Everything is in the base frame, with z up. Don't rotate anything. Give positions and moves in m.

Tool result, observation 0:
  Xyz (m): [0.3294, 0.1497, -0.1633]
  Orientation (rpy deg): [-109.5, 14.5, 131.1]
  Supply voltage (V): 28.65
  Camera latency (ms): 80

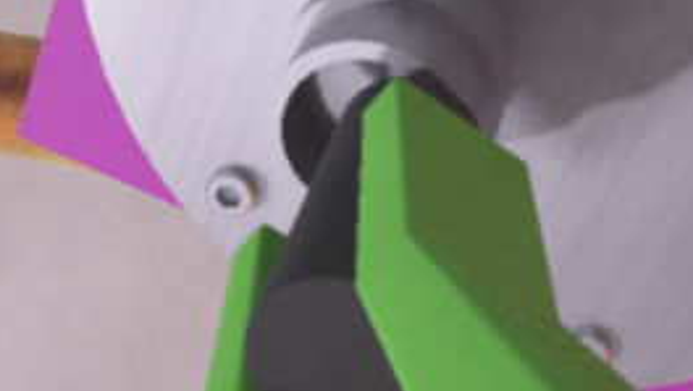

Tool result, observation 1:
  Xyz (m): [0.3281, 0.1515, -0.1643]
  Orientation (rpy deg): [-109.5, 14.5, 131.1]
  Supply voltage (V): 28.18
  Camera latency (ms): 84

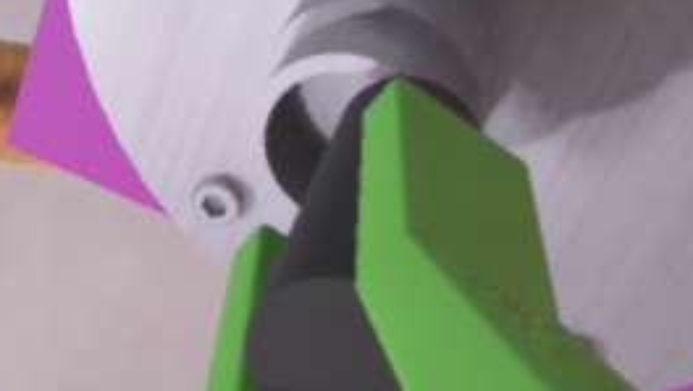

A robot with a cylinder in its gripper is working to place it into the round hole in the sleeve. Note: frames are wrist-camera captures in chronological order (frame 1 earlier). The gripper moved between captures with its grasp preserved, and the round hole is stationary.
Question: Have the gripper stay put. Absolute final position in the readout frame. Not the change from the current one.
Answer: [0.3281, 0.1515, -0.1643]
